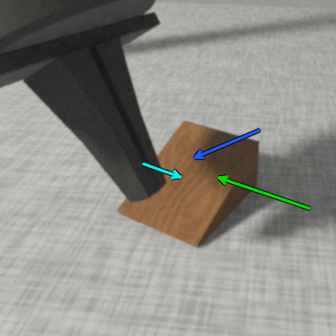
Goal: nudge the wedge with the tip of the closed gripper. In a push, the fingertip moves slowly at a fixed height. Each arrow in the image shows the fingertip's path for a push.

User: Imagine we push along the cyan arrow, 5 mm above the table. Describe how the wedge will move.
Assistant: It slides along with almost no turn.

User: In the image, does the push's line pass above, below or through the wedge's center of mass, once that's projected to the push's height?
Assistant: Through it

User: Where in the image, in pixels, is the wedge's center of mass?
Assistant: (199, 176)

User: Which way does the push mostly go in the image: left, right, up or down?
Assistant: right

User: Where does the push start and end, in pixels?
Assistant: From (143, 163) to (179, 176)
